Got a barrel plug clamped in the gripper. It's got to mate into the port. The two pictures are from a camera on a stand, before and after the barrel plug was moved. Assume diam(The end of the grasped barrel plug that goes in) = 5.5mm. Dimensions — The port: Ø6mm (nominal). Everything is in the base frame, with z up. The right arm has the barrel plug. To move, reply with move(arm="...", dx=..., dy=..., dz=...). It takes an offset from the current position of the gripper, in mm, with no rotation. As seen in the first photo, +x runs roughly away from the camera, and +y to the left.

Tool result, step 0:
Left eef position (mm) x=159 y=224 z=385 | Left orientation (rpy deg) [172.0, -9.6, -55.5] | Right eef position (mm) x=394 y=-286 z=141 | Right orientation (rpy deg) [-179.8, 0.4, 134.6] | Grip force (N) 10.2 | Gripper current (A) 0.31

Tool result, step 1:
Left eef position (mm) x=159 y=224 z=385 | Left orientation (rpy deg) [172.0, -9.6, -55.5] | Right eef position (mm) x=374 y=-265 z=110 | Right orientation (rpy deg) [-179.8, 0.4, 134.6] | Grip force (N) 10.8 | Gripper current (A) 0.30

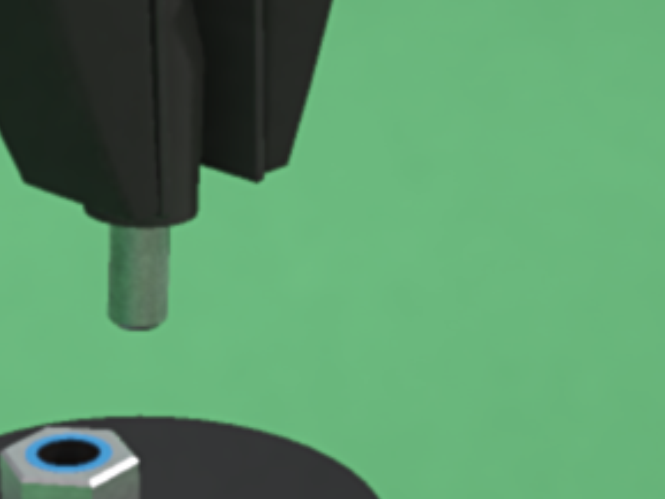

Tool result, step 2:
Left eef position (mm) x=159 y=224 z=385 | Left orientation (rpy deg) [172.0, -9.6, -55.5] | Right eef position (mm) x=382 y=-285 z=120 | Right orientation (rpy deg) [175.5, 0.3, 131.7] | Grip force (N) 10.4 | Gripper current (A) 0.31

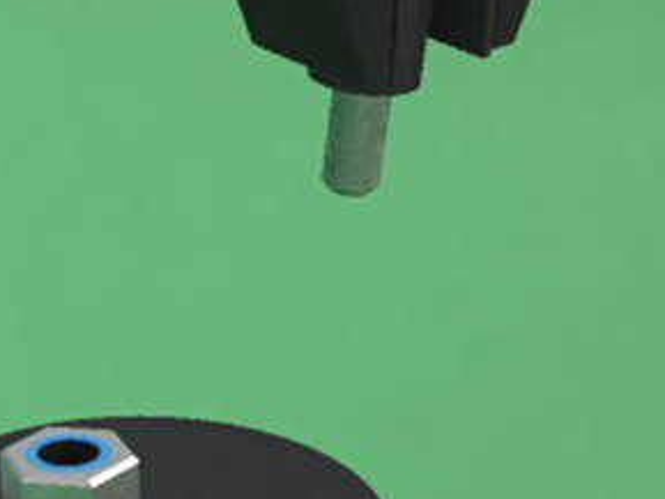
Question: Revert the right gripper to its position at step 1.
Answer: move(arm="right", dx=-8, dy=20, dz=-10)
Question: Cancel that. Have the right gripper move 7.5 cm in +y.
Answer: move(arm="right", dx=0, dy=75, dz=0)
